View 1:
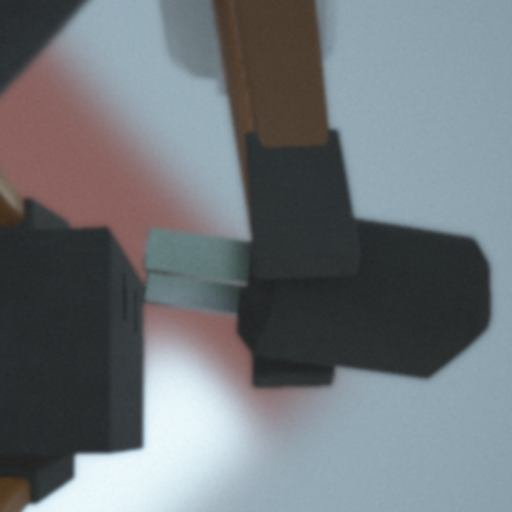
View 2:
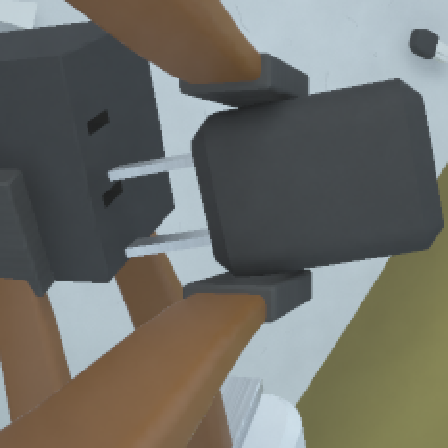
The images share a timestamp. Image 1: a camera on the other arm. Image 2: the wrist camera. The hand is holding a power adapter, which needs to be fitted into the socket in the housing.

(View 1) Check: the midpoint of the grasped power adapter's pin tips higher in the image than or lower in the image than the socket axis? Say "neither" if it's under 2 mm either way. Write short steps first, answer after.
Tip at (145, 267), socket at (130, 304)
Gap along the axis ≈ 3.4 mm
Pushed straight in, it lands at (123, 267)
Its miss has a component of 36.5 px toward the top of the picture
Scale that way ≈ 6.5 px/mm
Offset = 36.5 / 6.5 = 5.6 mm
=> Higher
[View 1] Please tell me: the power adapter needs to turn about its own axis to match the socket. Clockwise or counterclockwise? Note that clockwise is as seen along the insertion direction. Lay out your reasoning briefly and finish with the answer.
Across its tip, its midline runs from (142, 286) to (148, 248)
Matched to the socket, that would run from (142, 287) to (148, 246)
So it's rolled about 11° clockwise
=> Counterclockwise
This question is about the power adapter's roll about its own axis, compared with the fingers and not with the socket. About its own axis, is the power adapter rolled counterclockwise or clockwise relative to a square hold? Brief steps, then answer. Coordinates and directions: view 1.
Across its tip, its midline runs from (142, 286) to (148, 248)
Square in the fingers, that would run from (142, 284) to (148, 249)
So it's rolled about 11° counterclockwise
=> Counterclockwise
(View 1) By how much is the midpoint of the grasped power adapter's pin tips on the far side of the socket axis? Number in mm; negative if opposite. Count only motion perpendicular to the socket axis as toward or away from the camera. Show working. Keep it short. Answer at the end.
View 1: tip at (145, 267), socket at (130, 304)
View 2: tip at (121, 211), socket at (105, 158)
Let g be the gap along the axis, d the offset away from view 1's camera, and s the offset downward in view 1
s ≈ -5.6 mm
In view 1 it looks 2.4 mm out along the axis: 0.99 g + 0.13 d = 2.4
In view 2 it looks 8.7 mm across the axis (down is positive): -0.86 d - 0.52 s = 8.7
Solving: g = 3.3 mm, d = -6.7 mm
=> -6.7
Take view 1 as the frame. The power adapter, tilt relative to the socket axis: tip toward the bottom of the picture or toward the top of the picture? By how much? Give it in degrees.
Up, 10°
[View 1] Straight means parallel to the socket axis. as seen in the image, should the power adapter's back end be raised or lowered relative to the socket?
it should be raised.
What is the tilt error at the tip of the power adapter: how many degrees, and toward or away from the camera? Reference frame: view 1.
3° toward the camera
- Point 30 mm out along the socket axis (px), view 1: (319, 297)
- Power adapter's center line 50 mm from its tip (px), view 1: (464, 314)
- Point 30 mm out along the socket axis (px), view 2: (279, 153)
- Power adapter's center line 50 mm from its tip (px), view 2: (430, 159)
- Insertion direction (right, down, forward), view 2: [-0.95, 0.03, 0.30]
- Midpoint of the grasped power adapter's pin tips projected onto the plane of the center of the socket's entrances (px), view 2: (103, 211)
